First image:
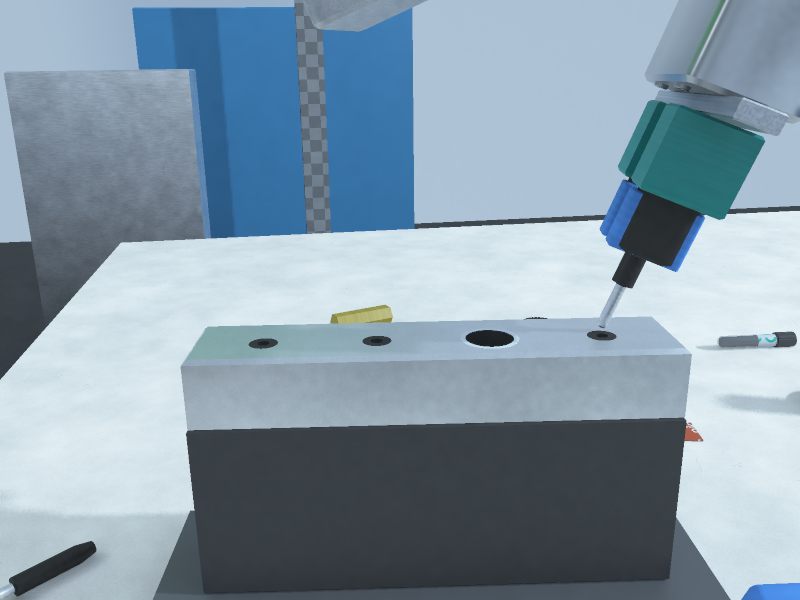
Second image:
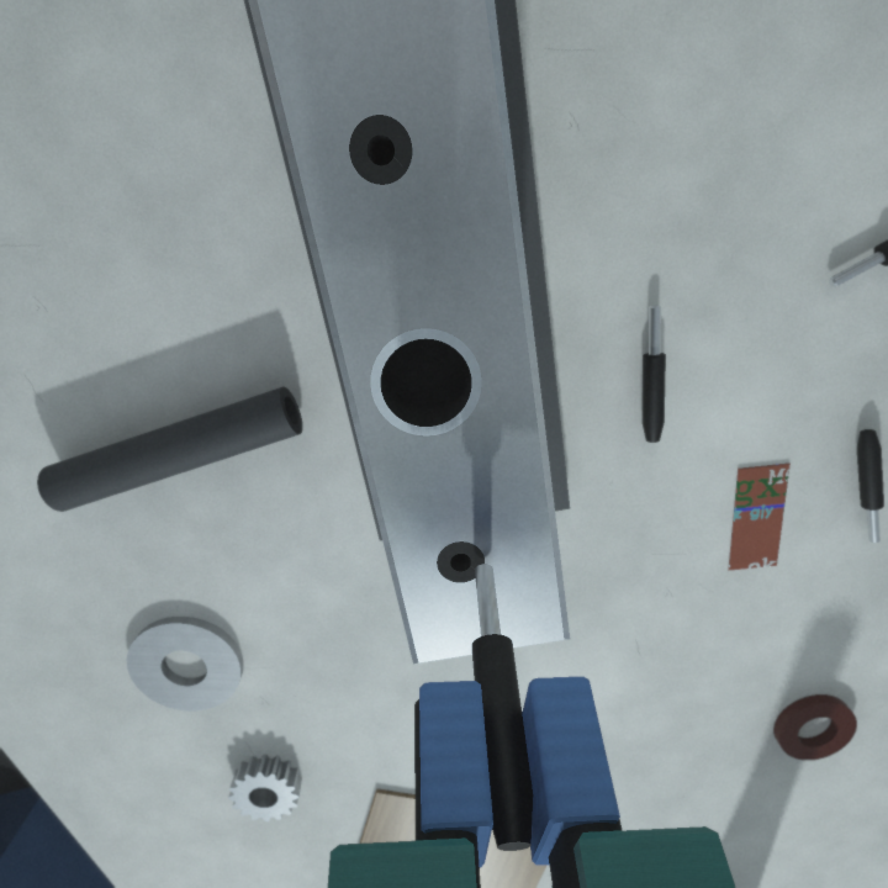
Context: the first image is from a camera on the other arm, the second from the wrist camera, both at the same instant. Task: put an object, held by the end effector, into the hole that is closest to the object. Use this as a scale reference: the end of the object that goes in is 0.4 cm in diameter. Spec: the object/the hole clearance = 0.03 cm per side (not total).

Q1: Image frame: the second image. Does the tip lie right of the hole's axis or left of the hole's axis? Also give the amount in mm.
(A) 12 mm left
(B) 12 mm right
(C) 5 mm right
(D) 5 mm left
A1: C

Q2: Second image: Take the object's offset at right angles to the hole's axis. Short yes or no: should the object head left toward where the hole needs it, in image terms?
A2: Yes

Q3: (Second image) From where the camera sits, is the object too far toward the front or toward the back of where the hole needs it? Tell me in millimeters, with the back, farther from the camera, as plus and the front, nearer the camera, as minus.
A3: +1 mm

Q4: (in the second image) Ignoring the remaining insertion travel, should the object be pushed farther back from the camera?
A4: No.

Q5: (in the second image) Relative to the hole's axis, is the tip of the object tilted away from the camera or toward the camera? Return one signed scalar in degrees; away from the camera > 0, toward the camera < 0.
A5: -21

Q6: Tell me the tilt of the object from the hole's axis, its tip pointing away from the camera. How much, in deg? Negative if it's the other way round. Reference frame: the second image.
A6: -21
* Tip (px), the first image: (600, 326)
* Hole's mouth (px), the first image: (601, 335)
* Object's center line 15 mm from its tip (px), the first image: (618, 290)
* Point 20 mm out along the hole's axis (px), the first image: (605, 283)
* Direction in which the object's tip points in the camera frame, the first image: [-0.35, 0.88, 0.31]
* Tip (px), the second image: (483, 567)
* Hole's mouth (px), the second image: (460, 562)
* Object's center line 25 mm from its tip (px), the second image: (495, 679)
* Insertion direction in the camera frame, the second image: [-0.03, -0.38, 0.93]
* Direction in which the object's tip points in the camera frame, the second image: [-0.04, -0.69, 0.73]
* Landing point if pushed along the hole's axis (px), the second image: (482, 562)
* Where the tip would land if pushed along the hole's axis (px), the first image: (600, 331)

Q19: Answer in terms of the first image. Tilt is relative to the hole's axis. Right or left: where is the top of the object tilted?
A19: right

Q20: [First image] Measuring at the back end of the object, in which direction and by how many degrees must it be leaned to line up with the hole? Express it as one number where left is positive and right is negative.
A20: +21°
